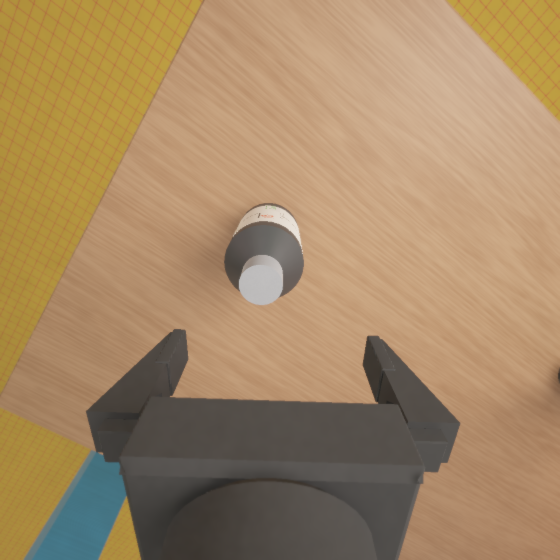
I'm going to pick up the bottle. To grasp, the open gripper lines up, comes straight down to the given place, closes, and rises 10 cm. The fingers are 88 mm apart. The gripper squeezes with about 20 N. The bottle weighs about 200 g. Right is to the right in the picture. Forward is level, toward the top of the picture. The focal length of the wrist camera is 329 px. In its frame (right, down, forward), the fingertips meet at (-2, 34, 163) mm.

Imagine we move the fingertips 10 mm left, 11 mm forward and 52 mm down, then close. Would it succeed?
No.
